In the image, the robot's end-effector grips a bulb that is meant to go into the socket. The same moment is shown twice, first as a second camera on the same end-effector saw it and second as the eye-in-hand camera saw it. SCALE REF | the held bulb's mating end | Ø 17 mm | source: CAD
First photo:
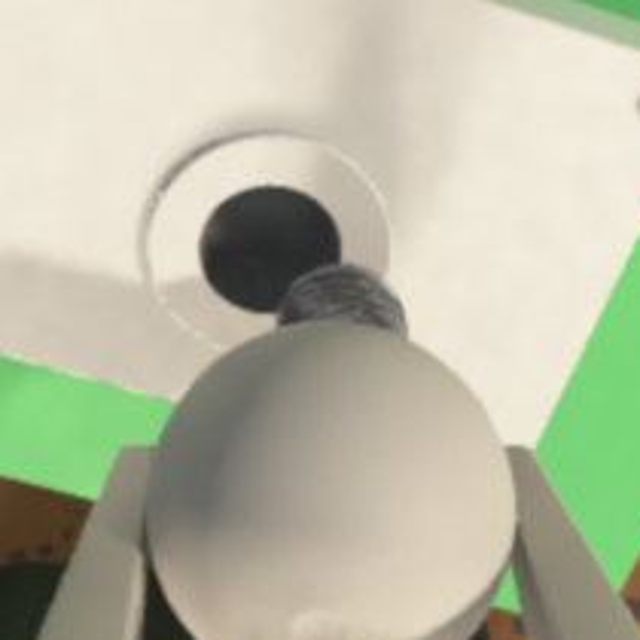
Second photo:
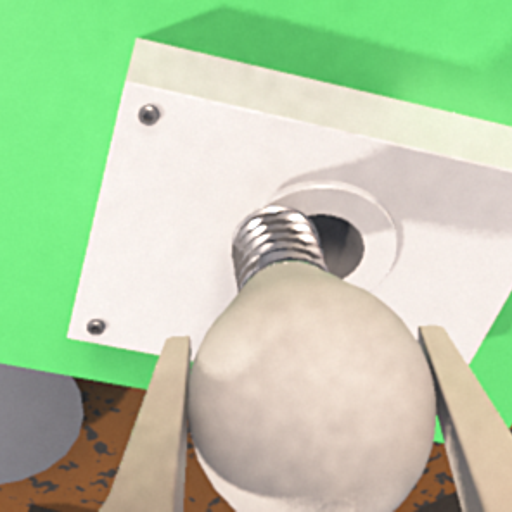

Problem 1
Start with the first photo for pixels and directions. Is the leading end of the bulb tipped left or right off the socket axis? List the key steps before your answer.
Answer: Leading end at [341, 319]
50 mm back along its center line: [324, 580]
If it were straight, that would be at [375, 580]
The difference has a component of 51.4 px left
At about 10.86 px/mm, that's 51.4 / 10.86 = 4.7 mm
Its rear end leans asin(4.7 / 50) = 5° that way, so its leading end points right
So: right
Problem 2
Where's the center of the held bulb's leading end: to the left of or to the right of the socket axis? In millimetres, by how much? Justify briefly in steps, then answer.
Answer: Leading end at [341, 319], socket at [269, 251]
Gap along the axis ≈ 4.7 mm
Pushed straight in, it lands at [339, 302]
Its miss has a component of 64.9 px right
Scale that way ≈ 7.7 px/mm
Offset = 64.9 / 7.7 = 8.4 mm
So: 8.4 mm right
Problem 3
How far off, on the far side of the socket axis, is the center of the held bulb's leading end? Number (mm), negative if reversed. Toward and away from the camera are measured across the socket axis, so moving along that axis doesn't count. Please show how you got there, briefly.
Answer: The first photo: leading end at [341, 319], socket at [269, 251]
The second photo: leading end at [273, 239], socket at [318, 250]
Let g be the gap along the axis, d the offset away from the first photo's camera, and s the offset to the right in the first photo
s ≈ 8.4 mm
In the first photo it looks 8.9 mm out along the axis: 0.43 g + 0.9 d - 0.05 s = 8.9
In the second photo it looks -3.3 mm out along the axis: 0.64 g - 0.76 d - 0.02 s = -3.3
Solving: g = 4.7 mm, d = 8.1 mm
So: 8.1
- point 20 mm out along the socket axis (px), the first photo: [272, 326]
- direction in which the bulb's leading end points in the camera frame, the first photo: [0.09, -0.40, 0.91]
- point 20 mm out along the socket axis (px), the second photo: [329, 323]
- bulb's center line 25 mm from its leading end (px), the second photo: [294, 334]
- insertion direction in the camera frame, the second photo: [0.00, -0.48, 0.88]
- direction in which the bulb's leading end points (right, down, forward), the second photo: [-0.10, -0.47, 0.88]
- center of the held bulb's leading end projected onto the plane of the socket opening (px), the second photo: [272, 223]
